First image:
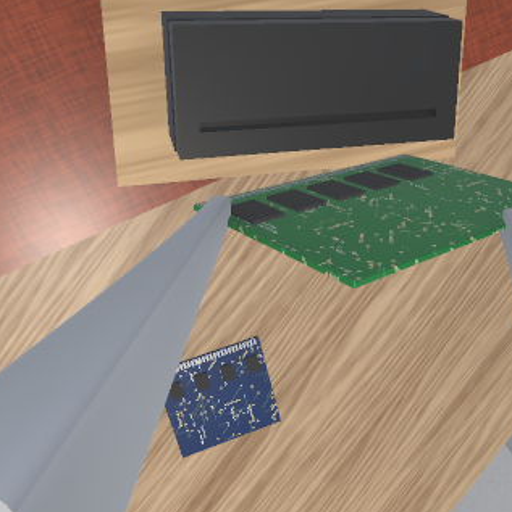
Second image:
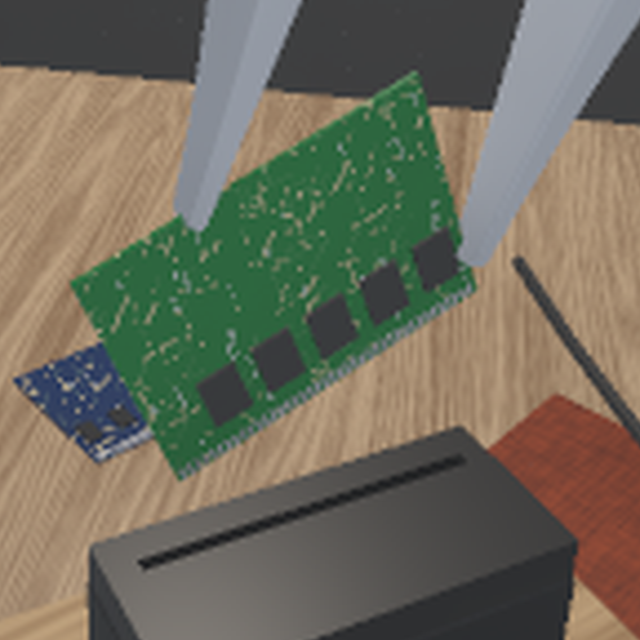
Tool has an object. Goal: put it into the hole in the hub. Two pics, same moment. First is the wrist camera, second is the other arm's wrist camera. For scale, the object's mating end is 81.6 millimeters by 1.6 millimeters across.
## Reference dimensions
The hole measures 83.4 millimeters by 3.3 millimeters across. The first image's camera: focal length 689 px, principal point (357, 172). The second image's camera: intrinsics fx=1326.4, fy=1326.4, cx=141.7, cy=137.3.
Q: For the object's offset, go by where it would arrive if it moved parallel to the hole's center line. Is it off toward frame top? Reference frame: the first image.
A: No
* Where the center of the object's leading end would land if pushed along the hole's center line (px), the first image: (293, 156)
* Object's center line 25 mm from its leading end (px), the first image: (366, 196)
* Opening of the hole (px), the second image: (310, 509)
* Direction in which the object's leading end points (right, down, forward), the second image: [0.33, 0.73, 0.60]
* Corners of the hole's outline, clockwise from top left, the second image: (138, 560), (459, 454), (467, 462), (144, 570)
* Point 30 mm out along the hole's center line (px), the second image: (316, 402)
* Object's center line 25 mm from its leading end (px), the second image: (301, 311)
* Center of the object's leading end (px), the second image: (330, 383)
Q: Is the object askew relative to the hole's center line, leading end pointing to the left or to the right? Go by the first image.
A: Left
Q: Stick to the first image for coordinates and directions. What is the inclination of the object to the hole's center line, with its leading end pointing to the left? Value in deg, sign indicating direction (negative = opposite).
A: 22
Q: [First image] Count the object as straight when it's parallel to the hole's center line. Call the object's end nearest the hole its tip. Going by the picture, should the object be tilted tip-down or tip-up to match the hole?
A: tip-up
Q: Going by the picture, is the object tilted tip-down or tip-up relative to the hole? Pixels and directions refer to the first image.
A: tip-down
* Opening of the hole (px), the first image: (324, 119)
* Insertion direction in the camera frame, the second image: [0.01, 0.89, 0.45]
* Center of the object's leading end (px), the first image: (312, 178)
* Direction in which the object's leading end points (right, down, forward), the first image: [-0.66, -0.20, 0.72]
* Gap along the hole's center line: 23 mm
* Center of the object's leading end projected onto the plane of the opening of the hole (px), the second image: (325, 462)
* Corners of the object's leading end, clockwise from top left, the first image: (199, 202), (401, 154), (401, 159), (199, 208)
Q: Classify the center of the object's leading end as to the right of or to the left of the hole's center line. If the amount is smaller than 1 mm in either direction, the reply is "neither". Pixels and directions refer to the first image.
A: Left
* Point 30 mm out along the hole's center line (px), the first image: (353, 144)
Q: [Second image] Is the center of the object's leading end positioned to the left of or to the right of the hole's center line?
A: Right
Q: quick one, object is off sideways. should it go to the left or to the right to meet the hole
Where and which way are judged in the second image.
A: to the left
